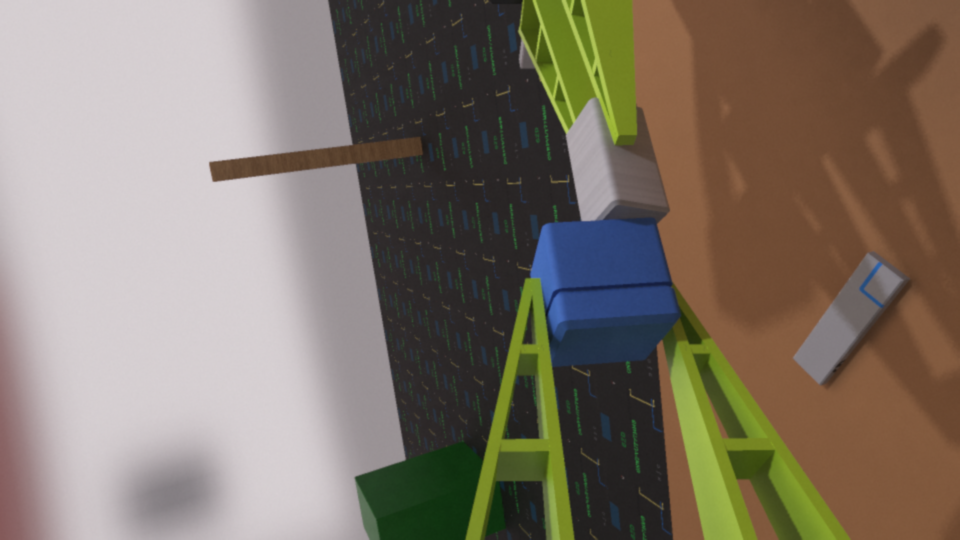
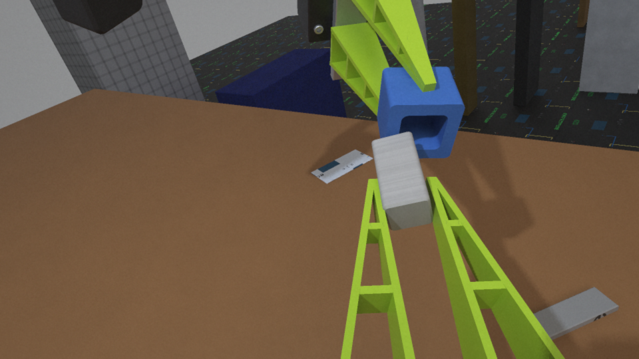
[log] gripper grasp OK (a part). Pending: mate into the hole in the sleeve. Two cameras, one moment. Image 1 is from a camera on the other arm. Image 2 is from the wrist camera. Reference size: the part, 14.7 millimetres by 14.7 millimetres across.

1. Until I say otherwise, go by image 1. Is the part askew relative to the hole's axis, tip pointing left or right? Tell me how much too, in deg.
left, 1 degree

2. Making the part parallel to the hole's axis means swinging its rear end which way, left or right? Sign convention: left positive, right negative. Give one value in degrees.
1

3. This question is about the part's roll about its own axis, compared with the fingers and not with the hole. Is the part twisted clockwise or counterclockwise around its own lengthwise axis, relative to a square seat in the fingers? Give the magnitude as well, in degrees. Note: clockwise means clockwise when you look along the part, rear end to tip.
counterclockwise, 17 degrees

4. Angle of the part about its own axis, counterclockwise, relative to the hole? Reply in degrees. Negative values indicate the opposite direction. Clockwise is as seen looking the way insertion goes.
17

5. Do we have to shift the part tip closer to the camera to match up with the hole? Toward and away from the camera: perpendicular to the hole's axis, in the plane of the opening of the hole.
no

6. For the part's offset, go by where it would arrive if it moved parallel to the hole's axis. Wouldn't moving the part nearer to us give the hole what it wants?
No
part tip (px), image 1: [626, 225]
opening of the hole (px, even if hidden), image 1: [589, 249]
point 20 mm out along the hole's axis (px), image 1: [575, 179]
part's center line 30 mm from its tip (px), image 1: [603, 123]
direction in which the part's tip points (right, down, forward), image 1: [0.07, 0.87, -0.49]
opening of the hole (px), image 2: [421, 133]
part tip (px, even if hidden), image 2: [394, 148]
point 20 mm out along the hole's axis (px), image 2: [432, 174]
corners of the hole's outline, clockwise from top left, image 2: [402, 115], [449, 115], [439, 149], [396, 150]
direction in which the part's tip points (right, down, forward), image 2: [-0.04, -0.75, 0.65]
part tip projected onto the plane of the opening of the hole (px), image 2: [393, 147]
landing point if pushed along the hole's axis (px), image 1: [627, 227]

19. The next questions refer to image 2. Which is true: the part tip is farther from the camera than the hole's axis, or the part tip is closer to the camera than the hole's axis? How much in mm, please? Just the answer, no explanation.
farther, 4 mm

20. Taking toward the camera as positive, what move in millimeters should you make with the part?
4 mm
